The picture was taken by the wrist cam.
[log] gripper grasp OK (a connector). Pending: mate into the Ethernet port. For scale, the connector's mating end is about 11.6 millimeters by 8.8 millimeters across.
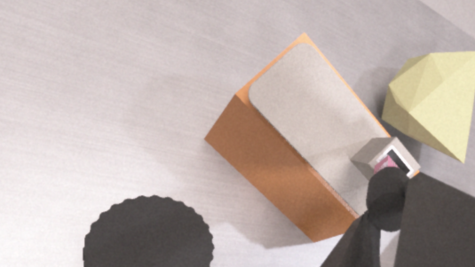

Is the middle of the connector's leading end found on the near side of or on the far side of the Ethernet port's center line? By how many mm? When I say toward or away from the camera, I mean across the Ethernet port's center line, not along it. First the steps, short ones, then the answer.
Tip at (391, 171), Ethernet port at (395, 165)
Gap along the axis ≈ 5.7 mm
Pushed straight in, it lands at (386, 170)
Its miss has a component of 7.4 px to the near side
Scale that way ≈ 2.39 px/mm
Offset = 7.4 / 2.39 = 3.1 mm
Final answer: Near side, 3.1 mm
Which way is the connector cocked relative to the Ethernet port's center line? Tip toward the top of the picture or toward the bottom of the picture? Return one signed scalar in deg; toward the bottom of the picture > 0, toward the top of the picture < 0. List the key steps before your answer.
Tip at (391, 171)
30 mm back along its center line: (390, 206)
If it were straight, that would be at (421, 178)
The difference has a component of 33.9 px toward the bottom of the picture
At about 3.26 px/mm, that's 33.9 / 3.26 = 10.4 mm
Its back end leans asin(10.4 / 30) = 20° that way, so its tip points toward the top of the picture
Final answer: -20
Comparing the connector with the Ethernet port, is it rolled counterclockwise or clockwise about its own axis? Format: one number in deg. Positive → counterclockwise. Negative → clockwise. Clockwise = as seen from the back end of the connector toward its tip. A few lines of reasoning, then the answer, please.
Across its tip, its midline runs from (382, 178) to (400, 164)
Matched to the Ethernet port, that would run from (382, 178) to (400, 164)
So it's rolled about 0°
Final answer: 0
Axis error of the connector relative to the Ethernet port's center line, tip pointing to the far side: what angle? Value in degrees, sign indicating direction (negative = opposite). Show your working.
Tip at (391, 171)
30 mm back along its center line: (390, 206)
If it were straight, that would be at (421, 178)
The difference has a component of 20.7 px to the near side
At about 3.04 px/mm, that's 20.7 / 3.04 = 6.8 mm
Its back end leans asin(6.8 / 30) = 13° that way, so its tip points to the far side
Final answer: 13
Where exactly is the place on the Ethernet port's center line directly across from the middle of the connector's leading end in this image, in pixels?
(400, 166)
